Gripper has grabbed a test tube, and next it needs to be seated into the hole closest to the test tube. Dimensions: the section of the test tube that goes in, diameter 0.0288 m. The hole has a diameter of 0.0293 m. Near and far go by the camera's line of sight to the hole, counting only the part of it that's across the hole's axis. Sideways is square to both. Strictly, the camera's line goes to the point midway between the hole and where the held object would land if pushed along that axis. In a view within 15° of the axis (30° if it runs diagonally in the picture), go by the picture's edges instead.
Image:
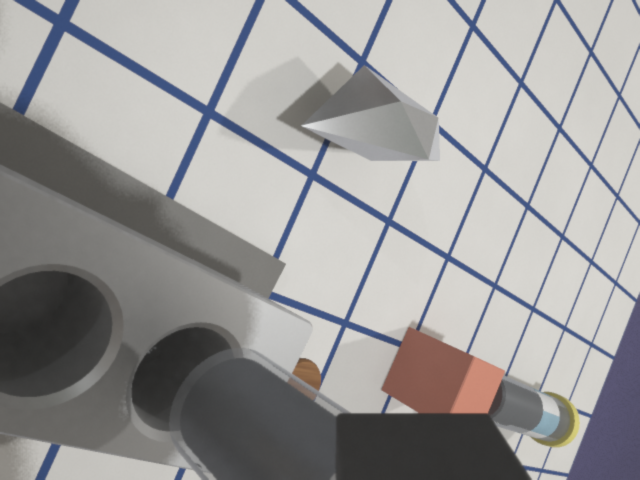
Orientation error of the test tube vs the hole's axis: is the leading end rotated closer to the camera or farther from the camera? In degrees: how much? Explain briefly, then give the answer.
If it were straight, the test tube would be seen about 40° from end-on
It's seen about 39° from end-on
Its back end leans 40 - 39 = 1° closer to the camera, so its leading end points farther from the camera
So: farther, 1°
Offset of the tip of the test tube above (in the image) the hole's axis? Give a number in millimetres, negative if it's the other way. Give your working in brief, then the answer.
Leading end at (225, 404), hole at (189, 382)
Gap along the axis ≈ 19.0 mm
Pushed straight in, it lands at (191, 372)
Its miss has a component of 8.5 px up in the image
Scale that way ≈ 4.01 px/mm
Offset = 8.5 / 4.01 = 2.1 mm
So: +2.1
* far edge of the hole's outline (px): (220, 411)
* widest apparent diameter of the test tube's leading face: 115 px
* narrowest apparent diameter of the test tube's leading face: 85 px
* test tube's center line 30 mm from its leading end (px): (298, 469)
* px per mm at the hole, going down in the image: 4.0
